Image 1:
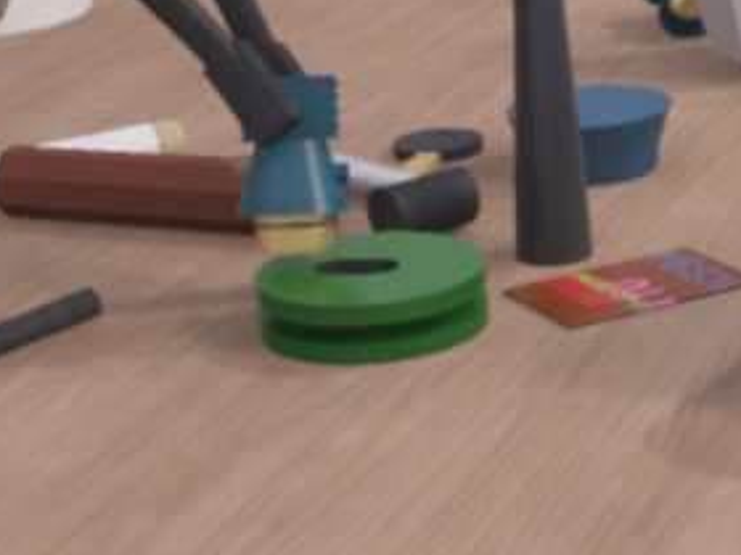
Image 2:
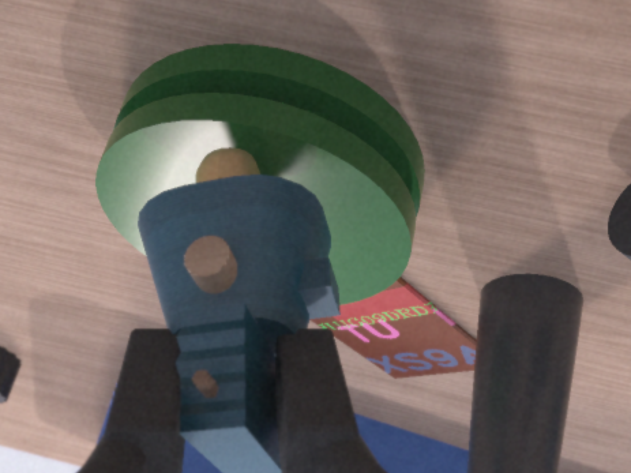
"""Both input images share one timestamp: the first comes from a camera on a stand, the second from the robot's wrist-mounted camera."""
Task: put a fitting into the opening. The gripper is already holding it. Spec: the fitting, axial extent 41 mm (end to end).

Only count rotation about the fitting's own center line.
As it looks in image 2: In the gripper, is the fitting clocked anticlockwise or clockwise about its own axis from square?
Anticlockwise

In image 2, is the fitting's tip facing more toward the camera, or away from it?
Away
